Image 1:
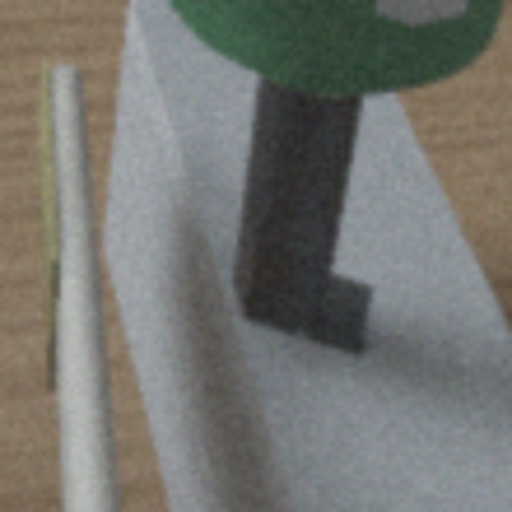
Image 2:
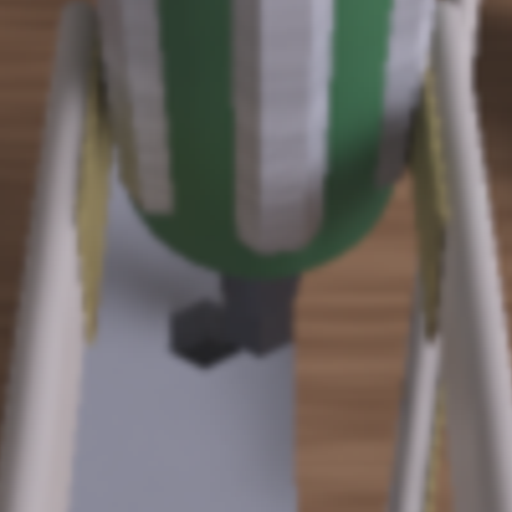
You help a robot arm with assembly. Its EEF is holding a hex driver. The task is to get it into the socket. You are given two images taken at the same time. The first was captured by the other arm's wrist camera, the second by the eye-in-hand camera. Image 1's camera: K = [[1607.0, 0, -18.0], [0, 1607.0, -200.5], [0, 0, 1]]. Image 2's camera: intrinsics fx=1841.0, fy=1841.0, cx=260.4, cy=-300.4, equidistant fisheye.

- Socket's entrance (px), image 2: (204, 333)

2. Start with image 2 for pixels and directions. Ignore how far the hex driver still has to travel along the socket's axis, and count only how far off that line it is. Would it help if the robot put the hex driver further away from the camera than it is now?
Yes

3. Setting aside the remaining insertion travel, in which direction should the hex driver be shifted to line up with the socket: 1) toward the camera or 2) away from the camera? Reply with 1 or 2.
2
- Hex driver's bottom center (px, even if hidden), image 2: (260, 326)
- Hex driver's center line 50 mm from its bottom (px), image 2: (260, 53)

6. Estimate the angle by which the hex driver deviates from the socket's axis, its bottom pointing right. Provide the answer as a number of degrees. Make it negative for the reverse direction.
-1

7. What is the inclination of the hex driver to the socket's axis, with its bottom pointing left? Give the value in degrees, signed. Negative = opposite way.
+1
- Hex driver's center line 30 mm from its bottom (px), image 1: (321, 21)
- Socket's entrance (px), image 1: (341, 312)
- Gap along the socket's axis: 2.1 mm

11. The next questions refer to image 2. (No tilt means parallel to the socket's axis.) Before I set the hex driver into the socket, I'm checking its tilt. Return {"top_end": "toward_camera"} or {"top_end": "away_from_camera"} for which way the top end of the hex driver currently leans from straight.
{"top_end": "toward_camera"}

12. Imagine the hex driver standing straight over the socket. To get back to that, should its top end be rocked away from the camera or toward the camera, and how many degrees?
Away from the camera, 2 degrees.

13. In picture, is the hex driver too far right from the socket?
Yes
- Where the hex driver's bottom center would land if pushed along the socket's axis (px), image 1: (274, 316)
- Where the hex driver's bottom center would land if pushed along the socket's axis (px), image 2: (260, 336)
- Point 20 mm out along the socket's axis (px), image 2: (196, 235)
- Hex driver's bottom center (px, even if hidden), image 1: (277, 300)
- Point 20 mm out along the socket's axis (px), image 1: (382, 145)
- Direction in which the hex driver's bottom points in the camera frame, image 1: [-0.01, 0.84, 0.54]
